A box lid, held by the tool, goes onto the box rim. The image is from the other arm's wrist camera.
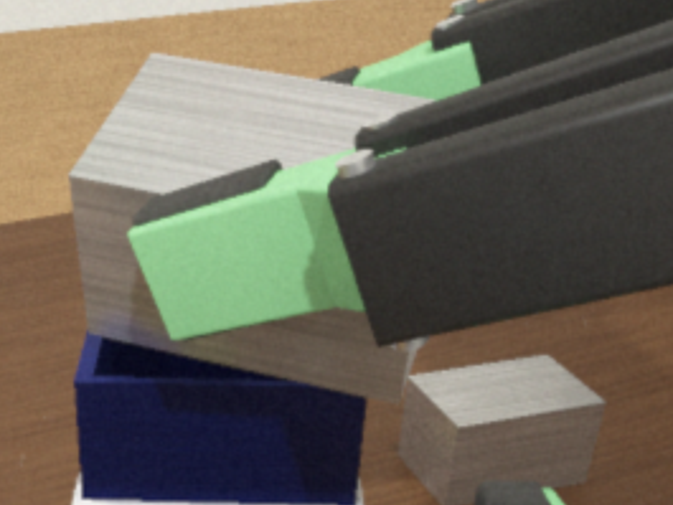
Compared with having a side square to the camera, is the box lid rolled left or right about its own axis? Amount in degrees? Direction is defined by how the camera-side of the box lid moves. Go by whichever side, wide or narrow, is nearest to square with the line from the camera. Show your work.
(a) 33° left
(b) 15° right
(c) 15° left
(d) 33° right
Across its lower end, its midline runs from x=126, y=269 to x=422, y=333
Square to the camera, that would run from x=116, y=296 to x=426, y=305
So it's rolled about 15° left
Answer: c

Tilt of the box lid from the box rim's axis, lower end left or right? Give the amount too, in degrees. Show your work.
Lower end at x=269, y=300
30 mm back along its center line: x=276, y=152
If it were straight, that would be at x=278, y=127
The difference has a component of 1.8 px left
At about 6.36 px/mm, that's 1.8 / 6.36 = 0.3 mm
Its top leans asin(0.3 / 30) = 1° that way, so its lower end points right
Answer: Right, 1°

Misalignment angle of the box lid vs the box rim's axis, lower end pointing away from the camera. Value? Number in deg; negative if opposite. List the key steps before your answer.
If it were straight, the box lid would be seen about 66° from end-on
It's seen about 49° from end-on
Its top leans 66 - 49 = 17° closer to the camera, so its lower end points farther from the camera
Answer: 17

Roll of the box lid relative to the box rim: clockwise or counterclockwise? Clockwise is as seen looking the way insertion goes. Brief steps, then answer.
Across its lower end, its midline runs from x=126, y=269 to x=422, y=333
Matched to the box rim, that would run from x=116, y=299 to x=425, y=301
So it's rolled about 17° clockwise
Answer: Clockwise
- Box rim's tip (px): x=222, y=342
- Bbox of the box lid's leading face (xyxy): [88, 211, 444, 406]
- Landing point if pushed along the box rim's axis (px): x=267, y=343
